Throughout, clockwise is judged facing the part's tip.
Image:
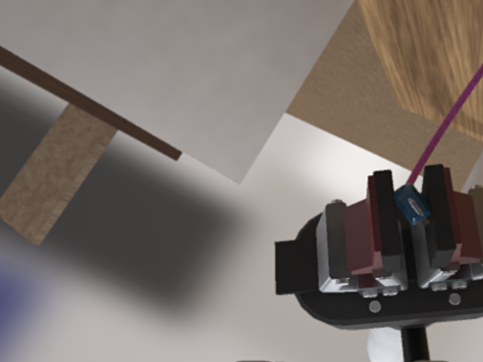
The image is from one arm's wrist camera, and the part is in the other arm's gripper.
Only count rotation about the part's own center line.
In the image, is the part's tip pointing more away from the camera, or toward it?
Toward

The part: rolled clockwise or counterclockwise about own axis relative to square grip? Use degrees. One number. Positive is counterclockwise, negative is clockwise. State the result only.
+30
